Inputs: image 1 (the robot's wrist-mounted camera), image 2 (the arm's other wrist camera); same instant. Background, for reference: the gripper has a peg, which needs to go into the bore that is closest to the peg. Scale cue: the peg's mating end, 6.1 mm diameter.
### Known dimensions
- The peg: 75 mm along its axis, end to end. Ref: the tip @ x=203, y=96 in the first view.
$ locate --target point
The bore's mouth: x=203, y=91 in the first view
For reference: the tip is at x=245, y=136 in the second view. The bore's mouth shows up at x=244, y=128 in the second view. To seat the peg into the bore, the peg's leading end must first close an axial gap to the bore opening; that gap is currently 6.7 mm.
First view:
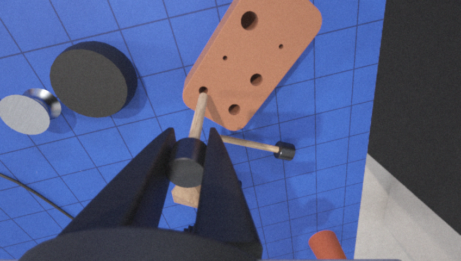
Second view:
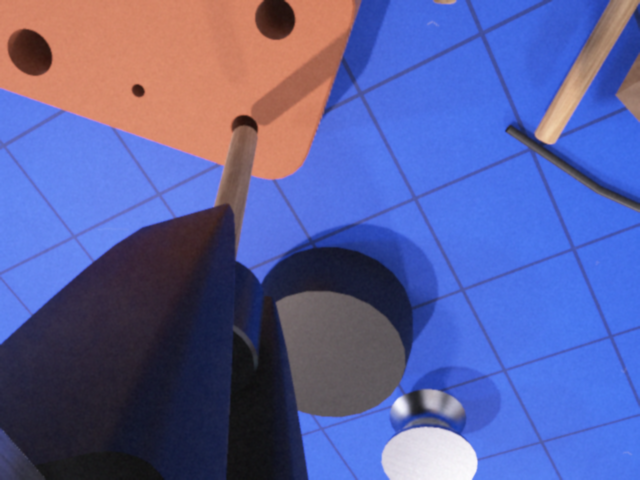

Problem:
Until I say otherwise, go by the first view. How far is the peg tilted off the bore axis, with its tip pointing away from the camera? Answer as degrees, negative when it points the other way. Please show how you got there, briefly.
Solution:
Tip at x=203, y=96
50 mm back along its center line: x=194, y=139
If it were straight, that would be at x=205, y=131
The difference has a component of 7.5 px away from the camera
At about 1.7 px/mm, that's 7.5 / 1.7 = 4.4 mm
Its back end leans asin(4.4 / 50) = 5° that way, so its tip points towards the camera
Answer: -5
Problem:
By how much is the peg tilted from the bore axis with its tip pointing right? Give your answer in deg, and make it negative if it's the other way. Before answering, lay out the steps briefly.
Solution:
Tip at x=203, y=96
50 mm back along its center line: x=194, y=139
If it were straight, that would be at x=205, y=131
The difference has a component of 12.2 px left
At about 1.98 px/mm, that's 12.2 / 1.98 = 6.2 mm
Its back end leans asin(6.2 / 50) = 7° that way, so its tip points right
Answer: 7
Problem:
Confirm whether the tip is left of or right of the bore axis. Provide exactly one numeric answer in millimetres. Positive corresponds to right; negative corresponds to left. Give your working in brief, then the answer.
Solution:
Tip at x=203, y=96, bore at x=203, y=91
Gap along the axis ≈ 6.7 mm
Pushed straight in, it lands at x=203, y=93
Its miss has a component of 0.3 px left
Scale that way ≈ 1.4 px/mm
Offset = 0.3 / 1.4 = 0.2 mm
Answer: -0.2
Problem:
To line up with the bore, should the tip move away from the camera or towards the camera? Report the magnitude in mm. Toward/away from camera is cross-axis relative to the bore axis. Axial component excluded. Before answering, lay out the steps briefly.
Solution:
The first view: tip at x=203, y=96, bore at x=203, y=91
The second view: tip at x=245, y=136, bore at x=244, y=128
Let g be the gap along the axis, d the offset away from the first view's camera, and s the offset to the right in the first view
s ≈ -0.2 mm
In the first view it looks 3.8 mm out along the axis: 0.33 g + 0.95 d = 3.8
In the second view it looks 1.6 mm out along the axis: 0.4 g - 0.72 d - 0.57 s = 1.6
Solving: g = 6.7 mm, d = 1.7 mm
Answer: 1.7 mm towards
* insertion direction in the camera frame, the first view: [-0.12, -0.48, 0.87]
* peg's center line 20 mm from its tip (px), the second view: x=236, y=176
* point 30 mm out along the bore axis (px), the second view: x=213, y=175
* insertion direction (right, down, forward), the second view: [0.12, -0.48, 0.87]
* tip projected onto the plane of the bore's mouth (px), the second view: x=251, y=127
